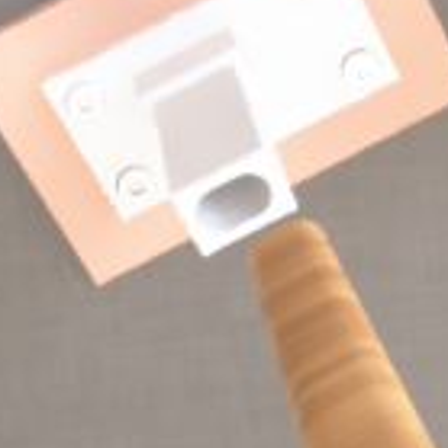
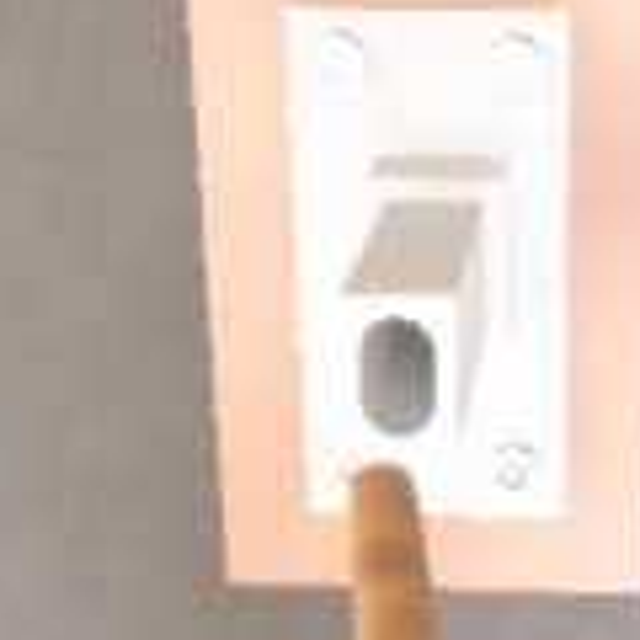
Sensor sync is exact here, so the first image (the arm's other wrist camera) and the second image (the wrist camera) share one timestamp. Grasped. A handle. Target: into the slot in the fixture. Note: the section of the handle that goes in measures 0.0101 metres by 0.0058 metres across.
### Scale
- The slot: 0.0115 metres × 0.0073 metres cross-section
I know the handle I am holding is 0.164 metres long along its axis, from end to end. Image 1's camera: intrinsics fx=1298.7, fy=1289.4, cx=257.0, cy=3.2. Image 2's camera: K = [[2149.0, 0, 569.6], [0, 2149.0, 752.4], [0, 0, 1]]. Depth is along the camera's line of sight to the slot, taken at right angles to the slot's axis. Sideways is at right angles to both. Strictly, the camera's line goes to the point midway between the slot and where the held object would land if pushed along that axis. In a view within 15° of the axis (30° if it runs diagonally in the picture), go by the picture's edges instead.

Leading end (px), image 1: (282, 240)
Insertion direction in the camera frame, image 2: [0.04, -0.46, 0.89]
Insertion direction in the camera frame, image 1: [-0.14, -0.29, 0.95]
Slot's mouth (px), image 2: (397, 378)
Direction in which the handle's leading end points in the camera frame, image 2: [-0.12, -0.50, 0.86]
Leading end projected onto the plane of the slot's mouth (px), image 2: (404, 431)
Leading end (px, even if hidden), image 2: (382, 498)
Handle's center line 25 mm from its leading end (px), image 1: (311, 313)
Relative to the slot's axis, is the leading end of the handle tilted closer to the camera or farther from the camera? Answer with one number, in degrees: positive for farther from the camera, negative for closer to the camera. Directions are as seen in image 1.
9
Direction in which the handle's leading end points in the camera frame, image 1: [-0.11, -0.13, 0.99]
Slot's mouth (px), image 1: (233, 203)
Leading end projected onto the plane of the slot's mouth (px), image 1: (263, 184)
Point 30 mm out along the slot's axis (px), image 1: (264, 316)
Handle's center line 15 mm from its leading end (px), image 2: (390, 576)
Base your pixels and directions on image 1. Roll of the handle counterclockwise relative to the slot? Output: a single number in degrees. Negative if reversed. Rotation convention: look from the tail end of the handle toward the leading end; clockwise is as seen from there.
0
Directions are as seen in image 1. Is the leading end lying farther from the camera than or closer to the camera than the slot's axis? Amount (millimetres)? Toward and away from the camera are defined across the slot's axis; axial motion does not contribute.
1 mm closer
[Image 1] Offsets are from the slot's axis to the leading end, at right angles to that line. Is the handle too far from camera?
No
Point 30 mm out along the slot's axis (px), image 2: (353, 500)
